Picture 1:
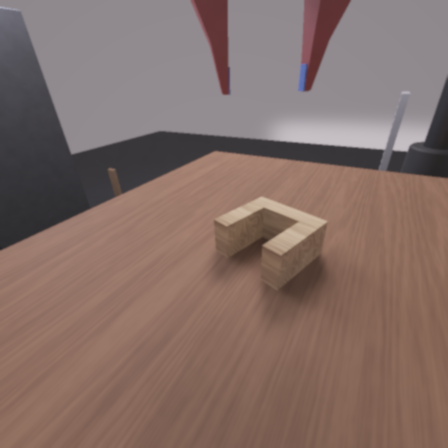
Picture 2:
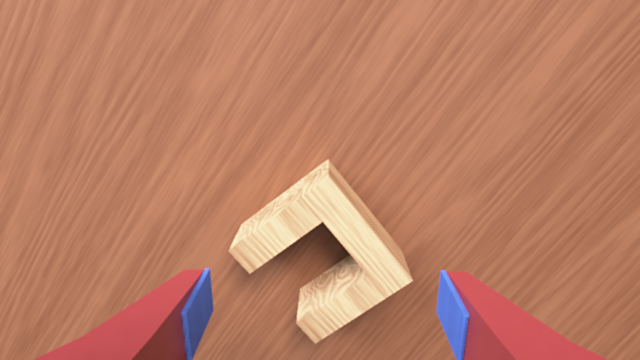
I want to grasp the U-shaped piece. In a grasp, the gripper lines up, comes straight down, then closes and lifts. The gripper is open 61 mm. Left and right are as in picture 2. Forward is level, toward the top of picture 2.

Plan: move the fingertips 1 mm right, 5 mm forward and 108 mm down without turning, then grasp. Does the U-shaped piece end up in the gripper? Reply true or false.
false
